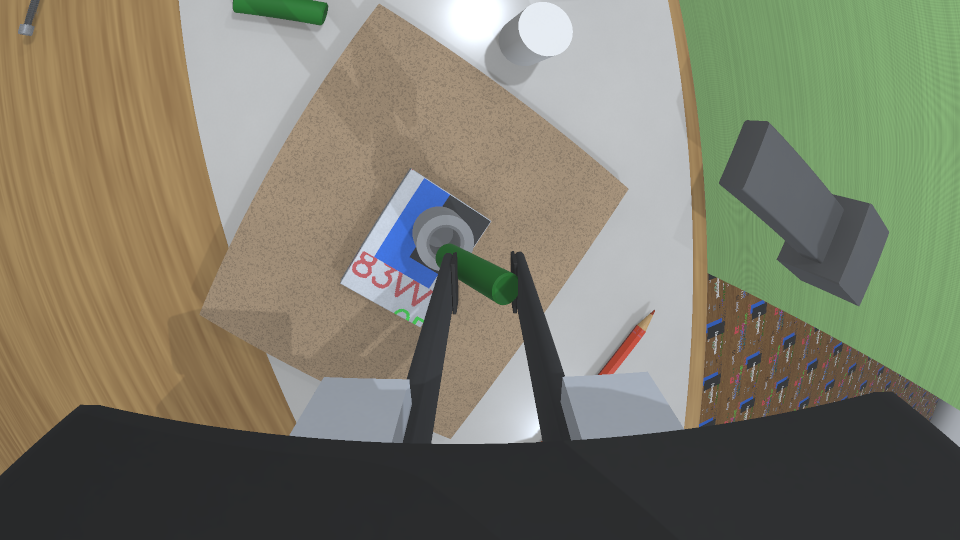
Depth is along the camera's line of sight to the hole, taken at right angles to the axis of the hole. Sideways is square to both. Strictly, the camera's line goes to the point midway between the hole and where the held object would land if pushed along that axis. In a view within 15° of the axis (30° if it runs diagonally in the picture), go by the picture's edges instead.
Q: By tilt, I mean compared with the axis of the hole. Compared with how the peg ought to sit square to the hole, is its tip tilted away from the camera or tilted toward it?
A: Toward it
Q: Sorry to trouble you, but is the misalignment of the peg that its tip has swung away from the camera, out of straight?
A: No
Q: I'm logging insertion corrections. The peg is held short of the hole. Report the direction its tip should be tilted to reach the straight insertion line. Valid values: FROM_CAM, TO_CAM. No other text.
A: FROM_CAM
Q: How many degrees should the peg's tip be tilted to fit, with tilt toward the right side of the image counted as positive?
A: 14.7°
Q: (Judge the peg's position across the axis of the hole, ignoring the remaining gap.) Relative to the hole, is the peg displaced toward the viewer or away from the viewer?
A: Away from the viewer
